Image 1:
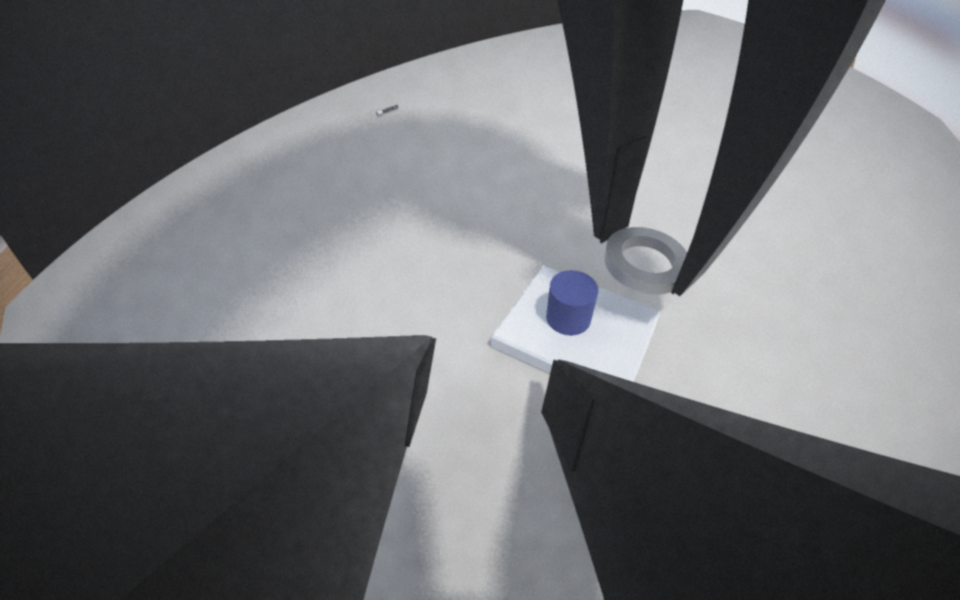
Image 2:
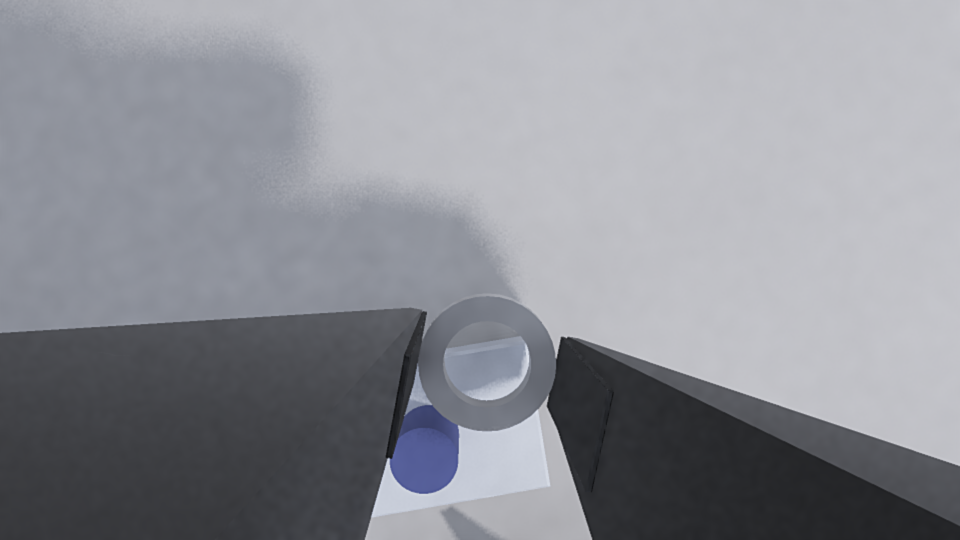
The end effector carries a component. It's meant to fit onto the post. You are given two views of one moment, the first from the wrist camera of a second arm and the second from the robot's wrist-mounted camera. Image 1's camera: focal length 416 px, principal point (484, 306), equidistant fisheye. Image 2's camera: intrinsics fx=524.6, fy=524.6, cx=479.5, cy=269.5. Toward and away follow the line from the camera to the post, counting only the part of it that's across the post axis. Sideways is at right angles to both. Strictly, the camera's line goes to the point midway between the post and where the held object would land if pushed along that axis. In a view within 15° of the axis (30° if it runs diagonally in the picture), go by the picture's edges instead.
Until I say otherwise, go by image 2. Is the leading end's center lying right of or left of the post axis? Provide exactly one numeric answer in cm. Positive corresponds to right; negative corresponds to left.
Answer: 1.43

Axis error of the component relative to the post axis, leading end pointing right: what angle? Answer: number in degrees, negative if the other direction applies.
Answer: 1

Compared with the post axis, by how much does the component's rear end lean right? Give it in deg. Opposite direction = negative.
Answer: -1

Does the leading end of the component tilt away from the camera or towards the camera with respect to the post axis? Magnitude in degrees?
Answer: 0°

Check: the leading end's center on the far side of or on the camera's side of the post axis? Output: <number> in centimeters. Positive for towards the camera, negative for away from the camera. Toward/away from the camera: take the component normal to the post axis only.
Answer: 2.78

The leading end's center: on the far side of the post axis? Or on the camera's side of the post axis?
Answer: camera's side
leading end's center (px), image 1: (645, 263)
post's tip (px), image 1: (574, 287)
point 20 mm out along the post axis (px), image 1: (581, 244)
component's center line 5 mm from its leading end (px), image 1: (648, 254)
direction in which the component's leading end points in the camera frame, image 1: [0.05, 0.67, 0.74]
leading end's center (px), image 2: (486, 359)
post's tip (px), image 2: (424, 461)
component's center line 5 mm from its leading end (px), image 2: (487, 364)
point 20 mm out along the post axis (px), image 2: (416, 502)
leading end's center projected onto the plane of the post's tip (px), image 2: (486, 357)
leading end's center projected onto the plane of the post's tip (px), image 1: (644, 267)

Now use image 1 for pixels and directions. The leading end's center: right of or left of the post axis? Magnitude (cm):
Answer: 2.37 cm right

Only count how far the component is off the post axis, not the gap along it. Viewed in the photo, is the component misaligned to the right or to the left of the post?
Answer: Right

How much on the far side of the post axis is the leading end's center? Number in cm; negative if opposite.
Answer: 2.04
